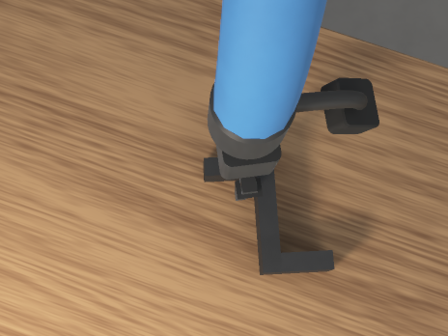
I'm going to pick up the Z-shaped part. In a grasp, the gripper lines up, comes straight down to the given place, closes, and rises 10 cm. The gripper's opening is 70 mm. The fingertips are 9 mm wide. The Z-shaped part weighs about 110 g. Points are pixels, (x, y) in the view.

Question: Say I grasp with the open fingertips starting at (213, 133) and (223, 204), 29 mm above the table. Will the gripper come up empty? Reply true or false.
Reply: false
